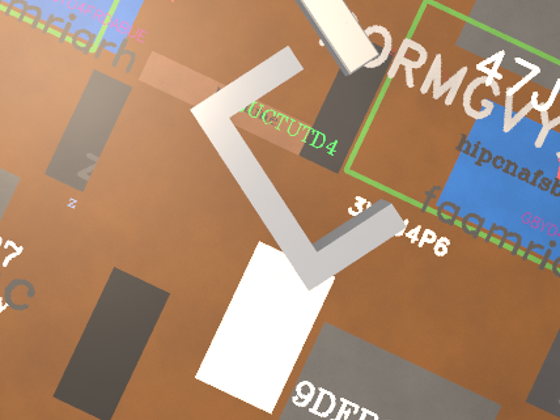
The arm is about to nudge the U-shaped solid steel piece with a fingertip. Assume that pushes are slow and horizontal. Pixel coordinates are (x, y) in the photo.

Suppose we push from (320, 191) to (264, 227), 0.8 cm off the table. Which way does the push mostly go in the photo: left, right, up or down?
left

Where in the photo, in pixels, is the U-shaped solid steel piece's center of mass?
(281, 176)

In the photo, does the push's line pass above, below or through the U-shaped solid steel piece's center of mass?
Below it

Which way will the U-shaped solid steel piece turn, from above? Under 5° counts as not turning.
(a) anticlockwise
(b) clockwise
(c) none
b
